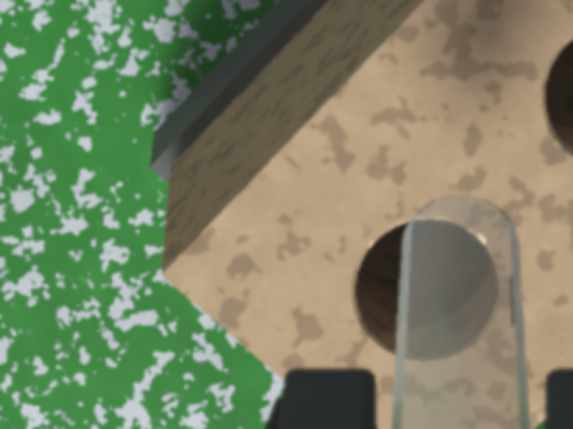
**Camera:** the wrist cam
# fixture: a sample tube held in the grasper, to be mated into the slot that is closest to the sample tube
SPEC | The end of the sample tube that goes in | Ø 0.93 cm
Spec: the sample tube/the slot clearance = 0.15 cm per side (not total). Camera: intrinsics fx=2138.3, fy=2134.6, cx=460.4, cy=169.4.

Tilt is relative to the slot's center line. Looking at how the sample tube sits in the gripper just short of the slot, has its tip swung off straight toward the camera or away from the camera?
Its tip has swung 7° toward the camera.
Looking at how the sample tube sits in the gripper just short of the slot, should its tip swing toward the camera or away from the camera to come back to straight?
Its tip should swing 7° away from the camera.
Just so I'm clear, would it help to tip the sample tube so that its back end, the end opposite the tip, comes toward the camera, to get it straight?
Yes
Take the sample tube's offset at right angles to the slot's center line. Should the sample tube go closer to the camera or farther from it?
Farther
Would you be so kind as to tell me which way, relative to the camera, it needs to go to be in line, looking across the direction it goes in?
Away from the camera
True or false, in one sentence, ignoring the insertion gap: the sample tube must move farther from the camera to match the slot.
True, it must move farther from the camera.
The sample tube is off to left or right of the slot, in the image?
Right
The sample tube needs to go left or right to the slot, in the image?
Left
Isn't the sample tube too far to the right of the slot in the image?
Yes
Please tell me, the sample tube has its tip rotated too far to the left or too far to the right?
Too far to the right.
